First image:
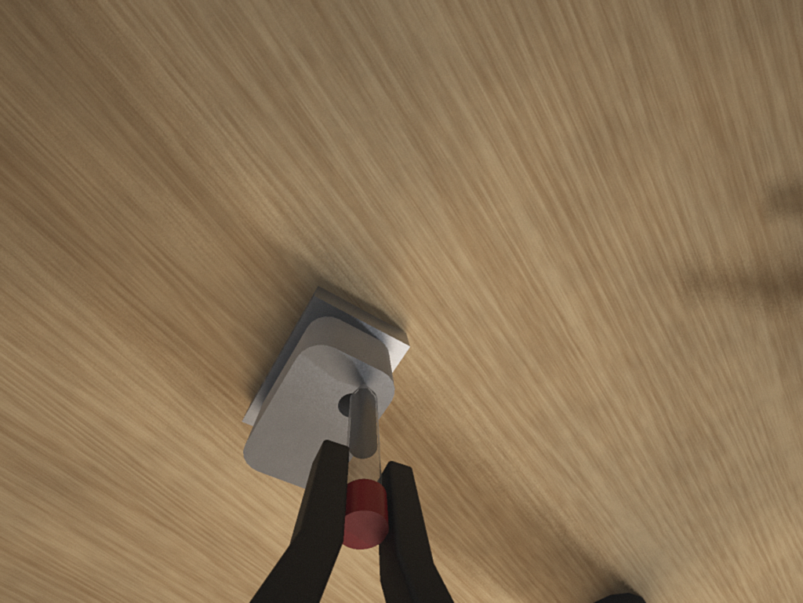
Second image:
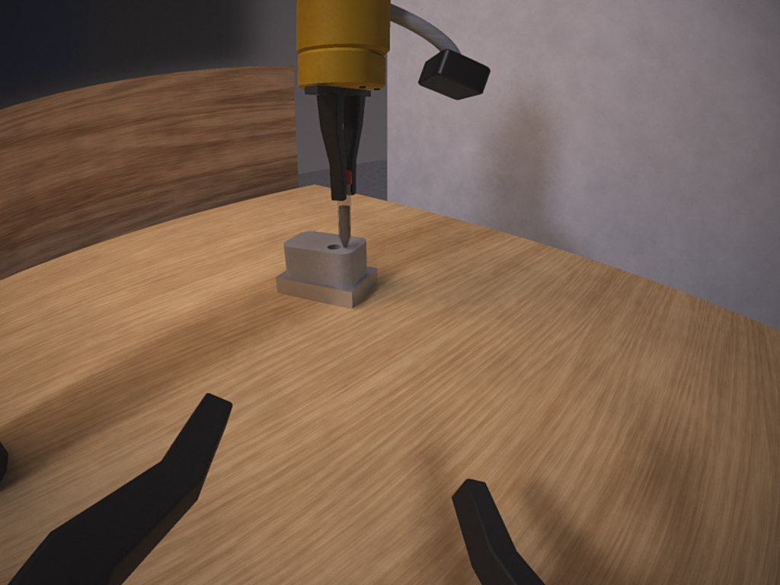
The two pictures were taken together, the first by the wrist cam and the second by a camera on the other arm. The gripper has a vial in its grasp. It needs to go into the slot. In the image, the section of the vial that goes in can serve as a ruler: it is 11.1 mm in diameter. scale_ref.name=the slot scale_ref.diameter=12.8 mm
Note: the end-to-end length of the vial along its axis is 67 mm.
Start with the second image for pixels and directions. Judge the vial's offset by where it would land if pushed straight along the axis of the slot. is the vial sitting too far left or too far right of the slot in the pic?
too far right
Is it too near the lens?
Yes
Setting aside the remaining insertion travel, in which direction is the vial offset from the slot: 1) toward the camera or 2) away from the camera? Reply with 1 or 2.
1
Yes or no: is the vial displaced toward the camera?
Yes
